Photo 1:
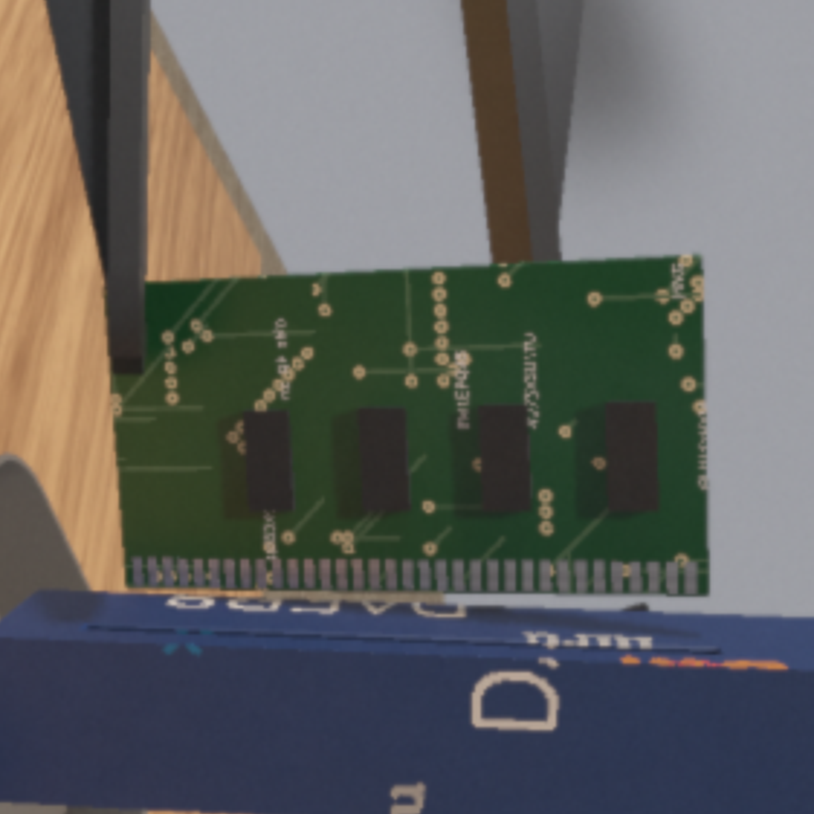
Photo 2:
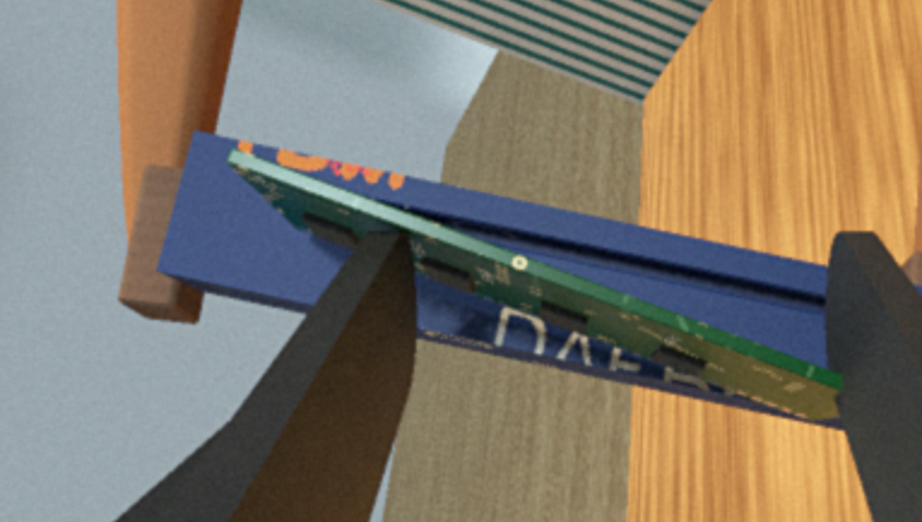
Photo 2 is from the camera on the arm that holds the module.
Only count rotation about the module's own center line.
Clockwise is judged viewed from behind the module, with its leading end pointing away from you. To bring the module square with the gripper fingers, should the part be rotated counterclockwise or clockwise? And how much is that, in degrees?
20.2 degrees counterclockwise
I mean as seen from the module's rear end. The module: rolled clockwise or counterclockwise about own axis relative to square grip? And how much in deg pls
20.2 degrees clockwise
